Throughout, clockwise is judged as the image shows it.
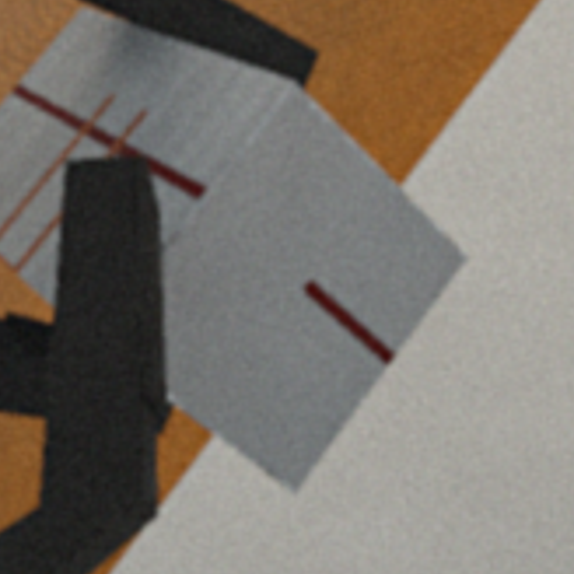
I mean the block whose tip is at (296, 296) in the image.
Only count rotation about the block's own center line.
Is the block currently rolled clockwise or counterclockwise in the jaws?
clockwise

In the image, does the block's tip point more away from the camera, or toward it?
toward

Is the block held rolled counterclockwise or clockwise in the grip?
clockwise
